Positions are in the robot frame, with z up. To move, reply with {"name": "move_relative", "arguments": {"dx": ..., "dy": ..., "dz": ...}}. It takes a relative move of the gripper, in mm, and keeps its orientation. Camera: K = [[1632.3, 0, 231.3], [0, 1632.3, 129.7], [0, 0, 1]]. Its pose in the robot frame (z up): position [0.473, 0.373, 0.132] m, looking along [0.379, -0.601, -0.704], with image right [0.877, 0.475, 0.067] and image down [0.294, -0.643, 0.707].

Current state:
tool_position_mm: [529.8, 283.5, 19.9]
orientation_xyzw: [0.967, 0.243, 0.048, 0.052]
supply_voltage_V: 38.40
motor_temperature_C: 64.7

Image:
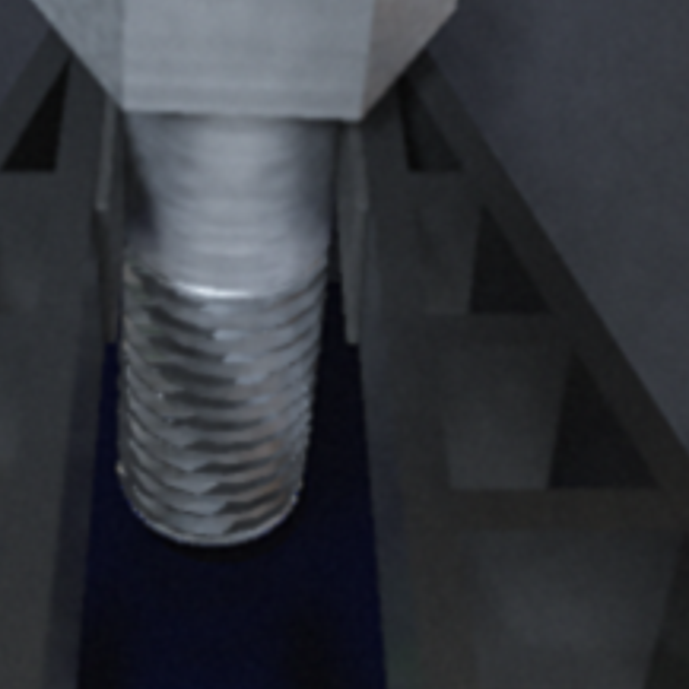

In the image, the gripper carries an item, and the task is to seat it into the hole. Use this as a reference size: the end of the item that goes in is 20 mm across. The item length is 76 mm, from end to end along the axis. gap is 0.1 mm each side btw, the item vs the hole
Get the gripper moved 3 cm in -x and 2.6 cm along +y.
{"name": "move_relative", "arguments": {"dx": -30.0, "dy": 26.0, "dz": 0.0}}
